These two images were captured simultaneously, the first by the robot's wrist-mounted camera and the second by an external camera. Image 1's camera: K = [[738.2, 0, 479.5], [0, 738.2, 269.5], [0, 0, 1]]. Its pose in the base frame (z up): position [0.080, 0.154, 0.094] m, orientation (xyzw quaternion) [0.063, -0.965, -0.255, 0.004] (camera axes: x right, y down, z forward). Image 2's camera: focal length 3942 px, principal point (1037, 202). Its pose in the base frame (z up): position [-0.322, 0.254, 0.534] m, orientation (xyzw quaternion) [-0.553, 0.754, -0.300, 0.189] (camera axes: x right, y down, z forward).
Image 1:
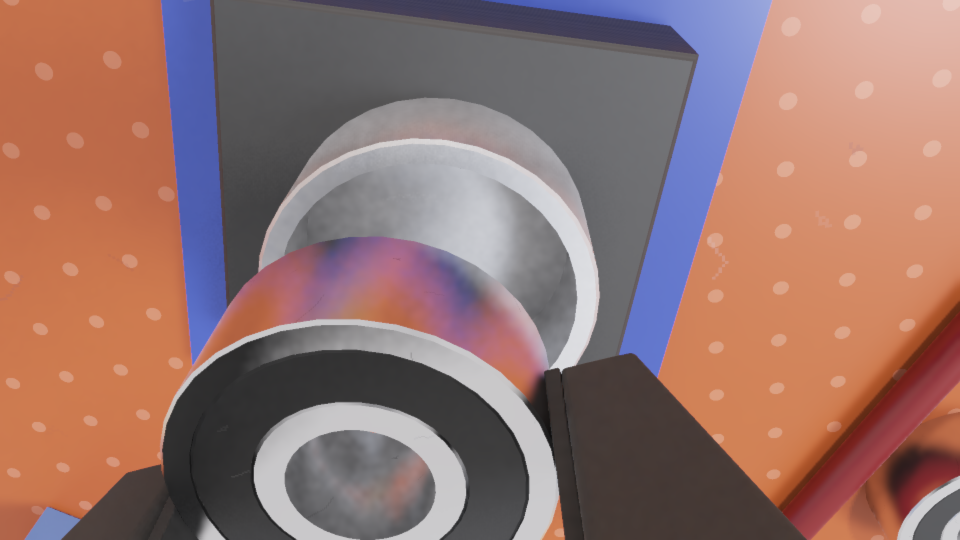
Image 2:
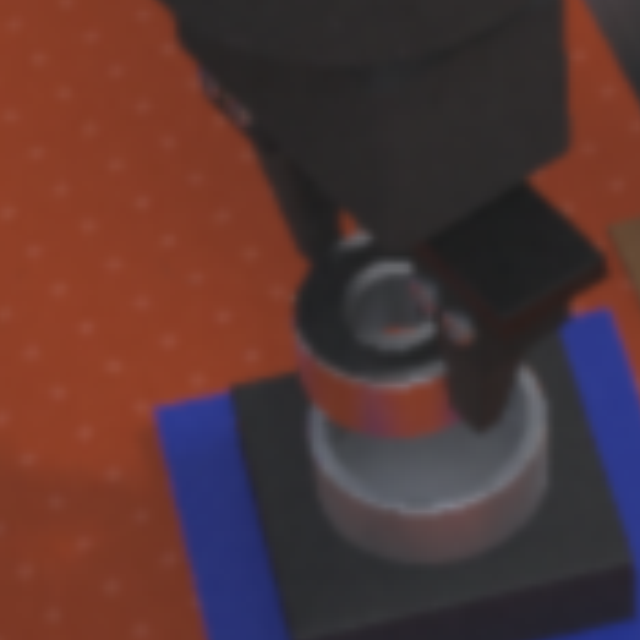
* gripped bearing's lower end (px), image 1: (382, 385)
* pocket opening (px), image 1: (428, 303)
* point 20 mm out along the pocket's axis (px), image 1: (408, 423)
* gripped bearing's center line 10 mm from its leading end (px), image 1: (366, 457)
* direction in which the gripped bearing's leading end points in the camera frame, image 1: [0.02, -0.49, 0.87]
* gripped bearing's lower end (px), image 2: (402, 357)
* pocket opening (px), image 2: (426, 416)
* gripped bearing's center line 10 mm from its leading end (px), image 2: (398, 317)
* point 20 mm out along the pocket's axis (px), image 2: (418, 338)
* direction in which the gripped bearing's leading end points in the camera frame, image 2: [-0.05, 0.66, 0.75]
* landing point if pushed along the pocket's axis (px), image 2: (408, 404)
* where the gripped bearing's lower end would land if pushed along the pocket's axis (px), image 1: (398, 317)
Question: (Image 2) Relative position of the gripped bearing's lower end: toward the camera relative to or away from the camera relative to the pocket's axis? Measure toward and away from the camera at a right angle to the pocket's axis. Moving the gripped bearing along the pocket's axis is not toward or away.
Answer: away
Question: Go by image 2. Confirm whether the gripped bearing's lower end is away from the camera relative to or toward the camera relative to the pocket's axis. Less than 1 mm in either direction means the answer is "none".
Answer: away
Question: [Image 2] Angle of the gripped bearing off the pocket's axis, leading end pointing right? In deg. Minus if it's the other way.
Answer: 0
